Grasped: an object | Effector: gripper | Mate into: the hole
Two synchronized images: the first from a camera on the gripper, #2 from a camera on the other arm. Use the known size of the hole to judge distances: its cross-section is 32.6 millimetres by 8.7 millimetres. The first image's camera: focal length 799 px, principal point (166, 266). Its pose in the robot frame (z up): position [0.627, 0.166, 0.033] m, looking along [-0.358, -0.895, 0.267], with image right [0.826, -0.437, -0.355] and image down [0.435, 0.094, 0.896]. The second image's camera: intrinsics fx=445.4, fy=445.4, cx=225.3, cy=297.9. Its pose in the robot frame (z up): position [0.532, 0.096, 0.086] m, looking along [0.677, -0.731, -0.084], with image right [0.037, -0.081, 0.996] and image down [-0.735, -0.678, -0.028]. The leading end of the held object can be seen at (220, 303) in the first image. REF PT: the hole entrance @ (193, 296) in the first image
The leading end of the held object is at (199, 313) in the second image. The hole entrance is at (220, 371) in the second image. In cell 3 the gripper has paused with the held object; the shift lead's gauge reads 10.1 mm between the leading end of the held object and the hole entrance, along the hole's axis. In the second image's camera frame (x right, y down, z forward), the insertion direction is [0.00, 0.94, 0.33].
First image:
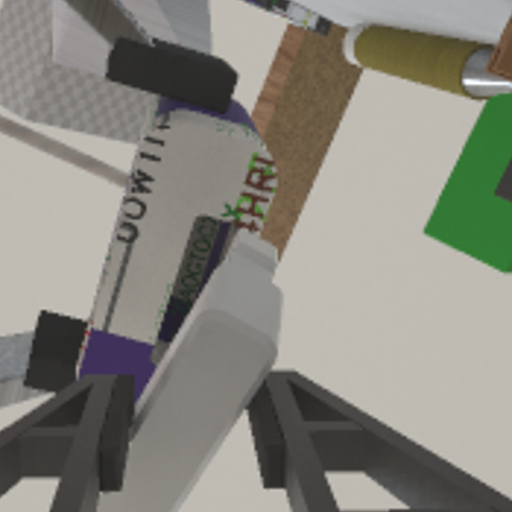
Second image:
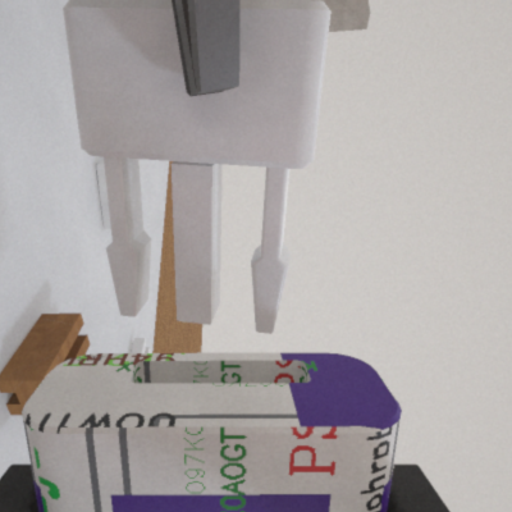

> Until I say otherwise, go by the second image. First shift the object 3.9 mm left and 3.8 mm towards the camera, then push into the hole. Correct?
No. That move goes the wrong way. Swing the object's tail end 10° away from the camera, pivoting on its leading end. Turn it 11° counterclockwise, as seen from its tail end. Shift the object 3.9 mm right and 3.8 mm towards the camera. Then push it straight in.

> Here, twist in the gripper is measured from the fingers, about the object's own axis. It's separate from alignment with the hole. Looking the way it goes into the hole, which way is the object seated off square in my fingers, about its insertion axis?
Clockwise

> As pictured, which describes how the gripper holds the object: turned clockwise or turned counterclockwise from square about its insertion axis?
It's held turned clockwise from square.
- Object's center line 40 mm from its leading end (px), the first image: (185, 407)
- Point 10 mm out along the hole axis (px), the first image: (194, 317)
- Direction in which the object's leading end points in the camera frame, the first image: [0.18, -0.30, 0.94]
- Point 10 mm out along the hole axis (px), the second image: (220, 321)
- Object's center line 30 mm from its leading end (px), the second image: (197, 146)
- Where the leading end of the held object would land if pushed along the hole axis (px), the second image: (200, 362)
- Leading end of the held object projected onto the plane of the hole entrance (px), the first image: (217, 283)
